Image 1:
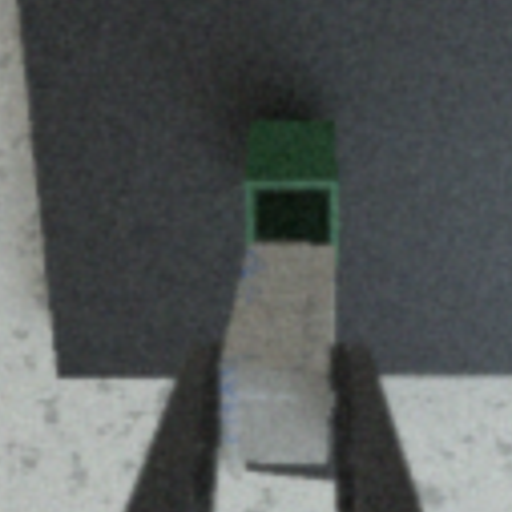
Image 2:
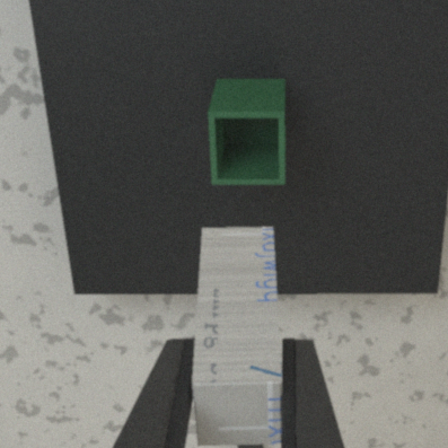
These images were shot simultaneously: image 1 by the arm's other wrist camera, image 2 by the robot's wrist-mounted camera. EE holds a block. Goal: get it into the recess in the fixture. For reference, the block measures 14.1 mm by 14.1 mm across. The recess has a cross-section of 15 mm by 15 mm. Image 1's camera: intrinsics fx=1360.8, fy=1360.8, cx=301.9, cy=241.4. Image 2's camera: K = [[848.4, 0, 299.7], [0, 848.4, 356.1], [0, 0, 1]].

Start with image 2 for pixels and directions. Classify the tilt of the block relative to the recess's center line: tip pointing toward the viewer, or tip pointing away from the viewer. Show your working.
Tip at [238, 256]
30 mm back along its center line: [238, 349]
If it were straight, that would be at [230, 331]
The difference has a component of 18.2 px away from the viewer
At about 4.85 px/mm, that's 18.2 / 4.85 = 3.8 mm
Its tail end leans asin(3.8 / 30) = 7° that way, so its tip points toward the viewer
Answer: Toward

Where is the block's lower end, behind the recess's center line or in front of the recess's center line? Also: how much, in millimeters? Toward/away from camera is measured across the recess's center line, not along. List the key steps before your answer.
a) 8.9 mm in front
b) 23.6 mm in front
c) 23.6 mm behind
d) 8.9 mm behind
Image 2: tip at [238, 256], recess at [247, 149]
Image 1: tip at [292, 284], recess at [292, 222]
Let g be the gap along the axis, d the offset away from image 2's camera, and s the offset to the right in image 2
s ≈ 0.9 mm
In image 2 it looks 21.4 mm out along the axis: 0.32 g + 0.95 d - 0.01 s = 21.4
In image 1 it looks 10.1 mm out along the axis: 0.45 g - 0.89 d - 0.11 s = 10.1
Solving: g = 40.4 mm, d = 8.9 mm
Answer: d

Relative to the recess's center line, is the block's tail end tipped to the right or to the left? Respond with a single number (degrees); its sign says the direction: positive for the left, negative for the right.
-4
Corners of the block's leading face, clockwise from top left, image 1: [248, 243], [335, 244], [334, 324], [249, 323]
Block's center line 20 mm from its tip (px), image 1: [285, 333]
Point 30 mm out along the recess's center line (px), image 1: [290, 300]
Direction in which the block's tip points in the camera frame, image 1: [0.04, -0.34, 0.94]
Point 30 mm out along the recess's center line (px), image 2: [241, 196]
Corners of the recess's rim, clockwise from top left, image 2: [214, 117], [278, 117], [279, 179], [217, 179]
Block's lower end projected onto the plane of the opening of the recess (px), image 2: [247, 184]
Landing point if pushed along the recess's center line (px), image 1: [293, 180]
